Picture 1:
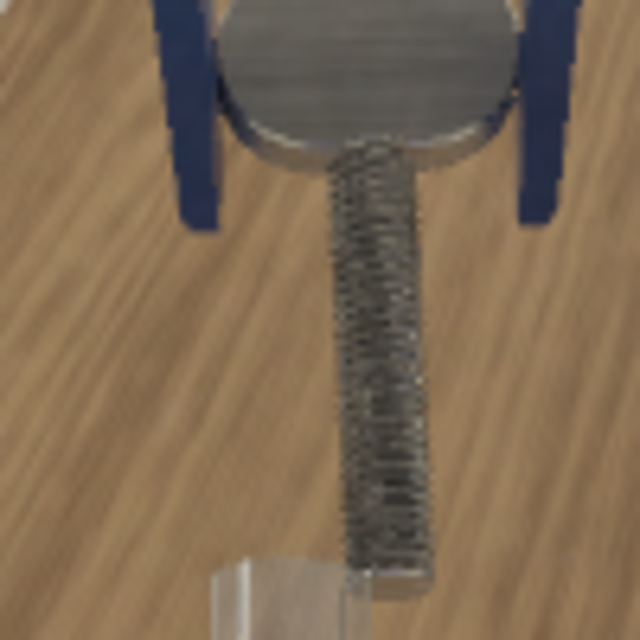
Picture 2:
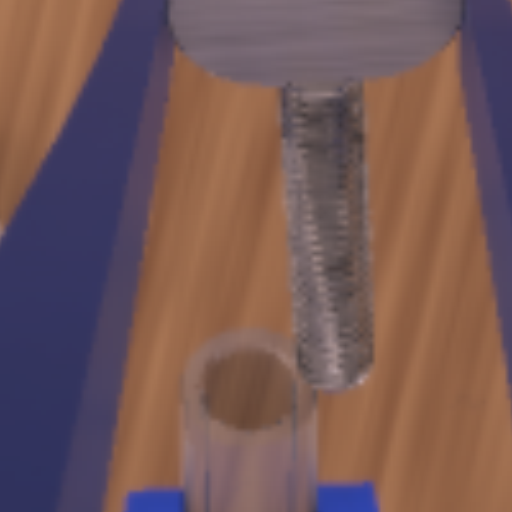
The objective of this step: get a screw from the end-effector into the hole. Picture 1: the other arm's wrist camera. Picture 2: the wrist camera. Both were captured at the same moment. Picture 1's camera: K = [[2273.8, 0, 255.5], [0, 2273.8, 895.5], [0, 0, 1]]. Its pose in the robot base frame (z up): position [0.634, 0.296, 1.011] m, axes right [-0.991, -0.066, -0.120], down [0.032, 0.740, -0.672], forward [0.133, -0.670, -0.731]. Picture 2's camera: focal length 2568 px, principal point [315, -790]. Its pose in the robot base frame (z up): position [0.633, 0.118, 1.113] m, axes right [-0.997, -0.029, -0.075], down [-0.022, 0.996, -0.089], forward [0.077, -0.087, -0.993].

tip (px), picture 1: [390, 589]
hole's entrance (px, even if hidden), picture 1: [291, 583]
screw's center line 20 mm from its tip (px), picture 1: [377, 291]
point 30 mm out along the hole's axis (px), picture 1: [299, 136]
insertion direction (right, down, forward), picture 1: [-0.02, 0.99, -0.17]
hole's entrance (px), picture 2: [250, 386]
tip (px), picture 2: [335, 359]
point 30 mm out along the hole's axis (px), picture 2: [250, 83]
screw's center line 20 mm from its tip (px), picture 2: [324, 162]
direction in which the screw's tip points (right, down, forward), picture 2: [0.04, 0.89, 0.46]
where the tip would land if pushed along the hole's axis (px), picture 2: [335, 362]
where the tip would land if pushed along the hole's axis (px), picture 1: [390, 593]
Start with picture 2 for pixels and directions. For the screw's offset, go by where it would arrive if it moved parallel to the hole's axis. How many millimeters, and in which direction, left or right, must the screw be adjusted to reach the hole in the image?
6 mm, left
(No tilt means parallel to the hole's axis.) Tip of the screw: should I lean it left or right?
Left.
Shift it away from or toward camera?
Toward
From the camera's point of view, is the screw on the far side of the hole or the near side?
The far side
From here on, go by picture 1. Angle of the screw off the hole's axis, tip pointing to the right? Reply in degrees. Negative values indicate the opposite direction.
3
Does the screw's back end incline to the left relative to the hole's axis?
yes
